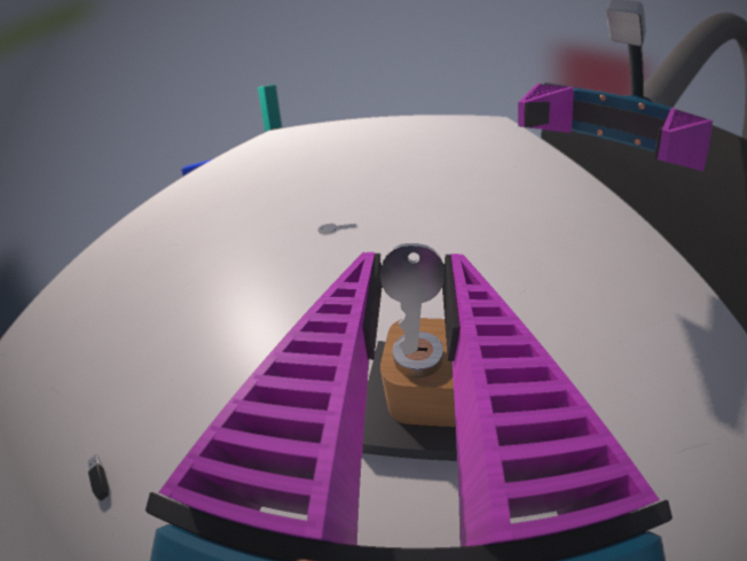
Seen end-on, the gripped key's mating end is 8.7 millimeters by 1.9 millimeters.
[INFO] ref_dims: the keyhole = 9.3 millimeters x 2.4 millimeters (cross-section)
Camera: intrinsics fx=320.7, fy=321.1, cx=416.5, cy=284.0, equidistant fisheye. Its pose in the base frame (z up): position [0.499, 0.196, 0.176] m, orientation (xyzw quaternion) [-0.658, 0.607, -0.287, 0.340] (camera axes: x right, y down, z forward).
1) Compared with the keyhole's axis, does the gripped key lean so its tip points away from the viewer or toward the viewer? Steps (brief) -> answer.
If it were straight, the gripped key would be seen about 41° from end-on
It's seen about 51° from end-on
Its top leans 51 - 41 = 10° away from the viewer, so its tip points toward the viewer
So: toward

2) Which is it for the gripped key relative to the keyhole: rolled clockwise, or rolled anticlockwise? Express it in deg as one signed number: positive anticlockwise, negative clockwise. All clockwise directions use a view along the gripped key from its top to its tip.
+6

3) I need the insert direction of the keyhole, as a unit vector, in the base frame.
[0.00, 0.00, -1.00]

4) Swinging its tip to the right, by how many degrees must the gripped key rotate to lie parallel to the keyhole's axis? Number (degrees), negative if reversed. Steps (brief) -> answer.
Tip at (406, 353)
30 mm back along its center line: (411, 292)
If it were straight, that would be at (402, 300)
The difference has a component of 9.1 px to the right
At about 2.65 px/mm, that's 9.1 / 2.65 = 3.4 mm
Its top leans asin(3.4 / 30) = 7° that way, so its tip points to the left
So: +7

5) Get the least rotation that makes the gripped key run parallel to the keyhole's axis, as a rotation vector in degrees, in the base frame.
[-5, -11, 0]

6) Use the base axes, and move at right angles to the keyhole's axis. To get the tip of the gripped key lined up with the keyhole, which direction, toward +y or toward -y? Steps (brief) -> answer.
Move to the right ≈ 5.2 mm, along [0.16, -0.99, 0.00]
Move away from the viewer ≈ 11.5 mm, along [0.99, 0.16, 0.00]
y: 5.2 × -0.99 + 11.5 × 0.16 = -3.3 mm
So: -y

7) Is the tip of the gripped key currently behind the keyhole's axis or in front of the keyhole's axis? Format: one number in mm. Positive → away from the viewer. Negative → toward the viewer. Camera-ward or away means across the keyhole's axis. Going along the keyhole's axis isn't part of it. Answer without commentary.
-11.5

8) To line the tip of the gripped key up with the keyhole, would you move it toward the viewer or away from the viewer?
away

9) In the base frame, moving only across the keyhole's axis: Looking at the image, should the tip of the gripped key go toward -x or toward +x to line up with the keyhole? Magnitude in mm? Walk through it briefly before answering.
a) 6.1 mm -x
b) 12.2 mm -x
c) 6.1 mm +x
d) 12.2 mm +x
Move to the right ≈ 5.2 mm, along [0.16, -0.99, 0.00]
Move away from the viewer ≈ 11.5 mm, along [0.99, 0.16, 0.00]
x: 5.2 × 0.16 + 11.5 × 0.99 = 12.2 mm
So: d
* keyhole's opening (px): (418, 349)
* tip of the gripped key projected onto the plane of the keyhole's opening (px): (408, 368)
